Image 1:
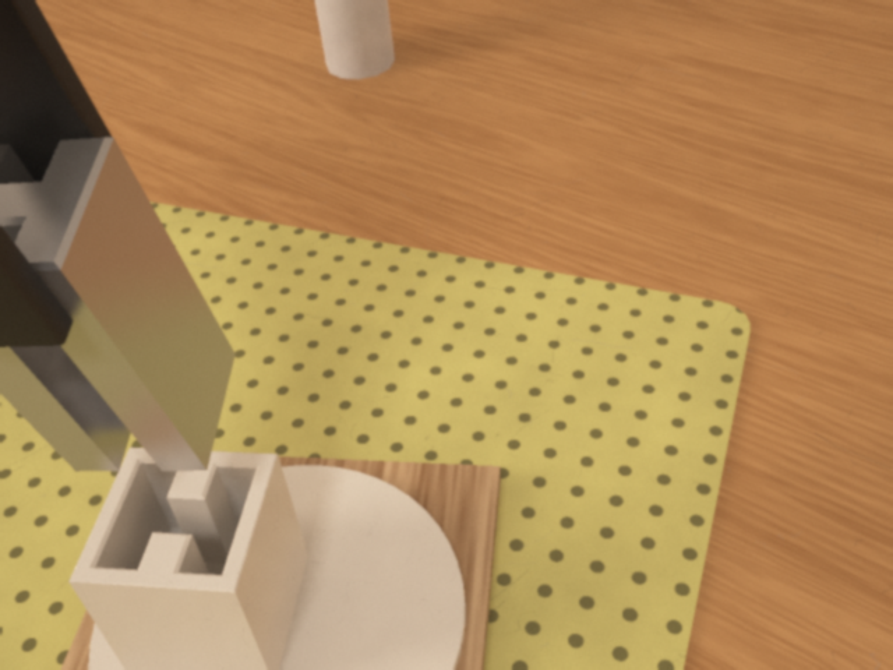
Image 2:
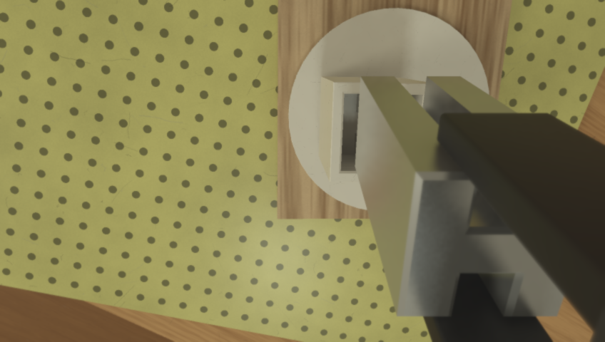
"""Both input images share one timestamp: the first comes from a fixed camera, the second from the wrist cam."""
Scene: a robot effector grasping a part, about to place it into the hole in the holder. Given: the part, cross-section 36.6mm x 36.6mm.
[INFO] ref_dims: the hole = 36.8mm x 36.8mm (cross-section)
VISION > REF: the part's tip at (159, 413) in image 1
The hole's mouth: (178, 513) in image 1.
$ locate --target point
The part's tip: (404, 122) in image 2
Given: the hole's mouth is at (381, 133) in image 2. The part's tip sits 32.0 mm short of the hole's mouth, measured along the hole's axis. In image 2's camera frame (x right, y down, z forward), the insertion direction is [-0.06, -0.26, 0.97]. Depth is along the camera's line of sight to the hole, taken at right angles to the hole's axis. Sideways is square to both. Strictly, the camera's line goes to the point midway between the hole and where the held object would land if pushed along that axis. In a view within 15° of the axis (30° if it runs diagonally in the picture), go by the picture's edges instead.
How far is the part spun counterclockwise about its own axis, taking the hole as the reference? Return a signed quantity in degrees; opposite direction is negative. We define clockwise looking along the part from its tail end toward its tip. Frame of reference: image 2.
+1

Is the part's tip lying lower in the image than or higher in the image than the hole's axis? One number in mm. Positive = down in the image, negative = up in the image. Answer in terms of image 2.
-9.1

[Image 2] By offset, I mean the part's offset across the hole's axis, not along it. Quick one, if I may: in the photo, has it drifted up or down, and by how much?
Up, 9.1 mm

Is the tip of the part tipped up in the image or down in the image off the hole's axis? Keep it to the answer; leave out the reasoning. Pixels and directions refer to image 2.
up

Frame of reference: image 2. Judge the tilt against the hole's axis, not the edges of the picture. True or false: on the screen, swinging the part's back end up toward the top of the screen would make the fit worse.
False
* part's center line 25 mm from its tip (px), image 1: (121, 361)
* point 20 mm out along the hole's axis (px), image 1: (158, 470)
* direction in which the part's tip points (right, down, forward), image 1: [0.14, 0.59, 0.80]
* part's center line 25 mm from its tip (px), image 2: (421, 147)
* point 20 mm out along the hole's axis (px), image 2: (393, 142)
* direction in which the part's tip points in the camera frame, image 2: [0.00, -0.42, 0.91]
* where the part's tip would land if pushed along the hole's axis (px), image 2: (383, 112)
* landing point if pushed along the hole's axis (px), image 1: (190, 485)

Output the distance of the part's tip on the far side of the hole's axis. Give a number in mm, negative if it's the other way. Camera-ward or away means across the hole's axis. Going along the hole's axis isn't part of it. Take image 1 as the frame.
+8.2
